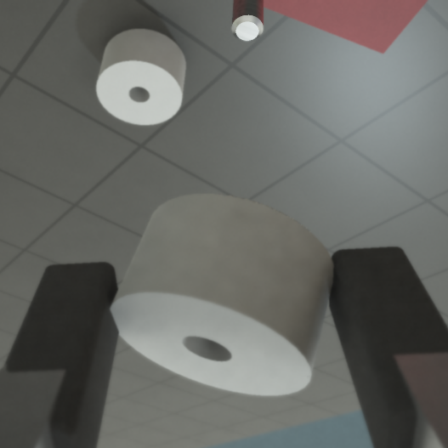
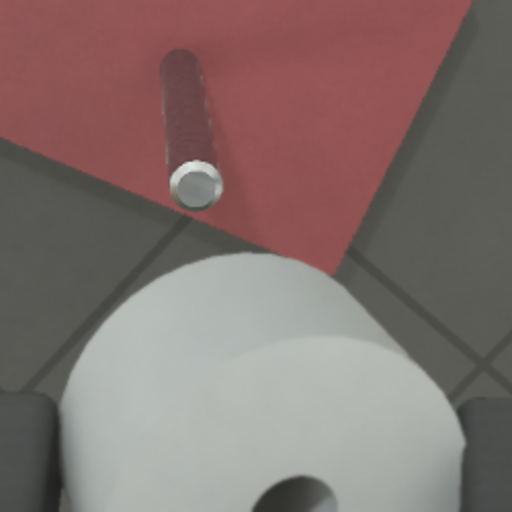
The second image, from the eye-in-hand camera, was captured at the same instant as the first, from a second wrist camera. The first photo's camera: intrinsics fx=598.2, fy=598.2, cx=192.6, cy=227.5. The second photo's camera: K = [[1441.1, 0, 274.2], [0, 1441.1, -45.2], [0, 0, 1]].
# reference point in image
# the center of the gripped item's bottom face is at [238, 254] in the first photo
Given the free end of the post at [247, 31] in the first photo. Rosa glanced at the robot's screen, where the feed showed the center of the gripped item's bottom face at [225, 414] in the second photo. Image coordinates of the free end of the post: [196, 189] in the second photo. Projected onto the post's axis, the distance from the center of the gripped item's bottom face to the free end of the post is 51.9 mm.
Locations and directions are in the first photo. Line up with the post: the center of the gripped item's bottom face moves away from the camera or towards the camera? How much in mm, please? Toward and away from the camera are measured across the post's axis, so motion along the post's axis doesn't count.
1 mm away
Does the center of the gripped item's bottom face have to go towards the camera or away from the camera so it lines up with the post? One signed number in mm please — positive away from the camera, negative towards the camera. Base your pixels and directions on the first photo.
1
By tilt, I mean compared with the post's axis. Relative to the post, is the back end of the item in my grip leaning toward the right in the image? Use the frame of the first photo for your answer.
No
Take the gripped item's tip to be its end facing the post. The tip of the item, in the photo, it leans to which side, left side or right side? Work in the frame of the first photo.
right
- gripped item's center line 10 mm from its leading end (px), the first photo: [219, 312]
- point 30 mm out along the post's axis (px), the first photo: [243, 145]
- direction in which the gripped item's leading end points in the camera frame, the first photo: [0.31, -0.79, 0.52]
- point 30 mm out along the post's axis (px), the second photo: [210, 296]
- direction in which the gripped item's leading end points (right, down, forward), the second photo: [-0.34, -0.19, 0.92]
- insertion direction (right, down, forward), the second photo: [-0.10, -0.19, 0.98]
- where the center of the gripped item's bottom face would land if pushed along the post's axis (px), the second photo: [196, 193]
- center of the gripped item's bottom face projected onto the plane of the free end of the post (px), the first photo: [247, 28]
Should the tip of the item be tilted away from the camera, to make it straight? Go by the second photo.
Yes
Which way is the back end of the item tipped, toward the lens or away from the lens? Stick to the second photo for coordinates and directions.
Away from the lens
